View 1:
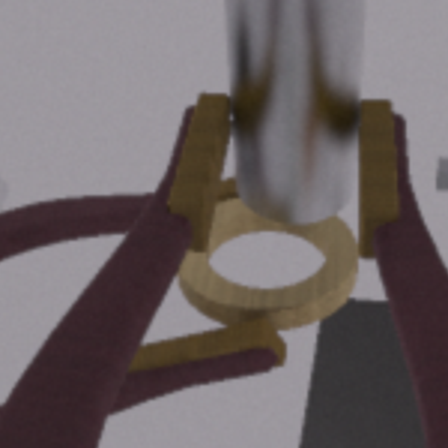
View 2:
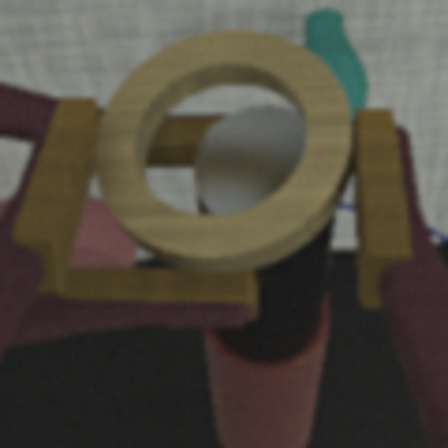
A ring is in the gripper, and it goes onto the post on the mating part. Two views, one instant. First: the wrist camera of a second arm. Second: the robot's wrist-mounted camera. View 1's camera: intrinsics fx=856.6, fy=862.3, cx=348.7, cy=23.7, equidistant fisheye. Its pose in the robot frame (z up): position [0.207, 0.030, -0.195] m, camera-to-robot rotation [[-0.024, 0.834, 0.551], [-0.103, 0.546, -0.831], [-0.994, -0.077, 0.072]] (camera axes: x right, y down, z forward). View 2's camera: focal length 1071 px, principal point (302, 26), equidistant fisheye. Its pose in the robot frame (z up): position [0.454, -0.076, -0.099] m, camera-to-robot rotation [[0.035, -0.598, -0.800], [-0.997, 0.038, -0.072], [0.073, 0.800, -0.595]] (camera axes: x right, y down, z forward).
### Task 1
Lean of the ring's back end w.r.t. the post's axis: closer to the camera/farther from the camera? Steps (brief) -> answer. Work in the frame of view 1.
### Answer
Leading end at (266, 247)
10 mm back along its center line: (267, 287)
If it were straight, that would be at (268, 281)
The difference has a component of 6.4 px closer to the camera
At about 3.95 px/mm, that's 6.4 / 3.95 = 1.6 mm
Its back end leans asin(1.6 / 10) = 9° that way, so its leading end points farther from the camera
Answer: Closer
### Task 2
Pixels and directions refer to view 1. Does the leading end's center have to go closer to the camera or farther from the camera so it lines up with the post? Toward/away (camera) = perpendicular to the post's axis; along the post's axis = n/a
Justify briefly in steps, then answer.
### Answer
View 1: leading end at (266, 247), post at (295, 180)
View 2: leading end at (227, 156), post at (267, 168)
Let g be the gap along the axis, d the offset away from view 1's camera, and s the offset to the right in view 1
s ≈ -5.8 mm
In view 1 it looks 12.6 mm out along the axis: 0.72 g - 0.69 d - 0.02 s = 12.6
In view 2 it looks -5.5 mm across the axis (right is positive): 0.99 d + 0.11 s = -5.5
Solving: g = 12.6 mm, d = -4.9 mm
Answer: Farther
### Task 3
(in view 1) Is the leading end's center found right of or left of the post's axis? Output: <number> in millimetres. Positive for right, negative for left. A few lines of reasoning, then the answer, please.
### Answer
Leading end at (266, 247), post at (295, 180)
Gap along the axis ≈ 12.7 mm
Pushed straight on, it lands at (264, 199)
Its miss has a component of 32.1 px left
Scale that way ≈ 5.56 px/mm
Offset = 32.1 / 5.56 = 5.8 mm
Answer: -5.8
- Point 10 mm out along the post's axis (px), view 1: (296, 218)
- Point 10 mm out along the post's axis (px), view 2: (268, 134)
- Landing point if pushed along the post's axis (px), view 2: (229, 198)
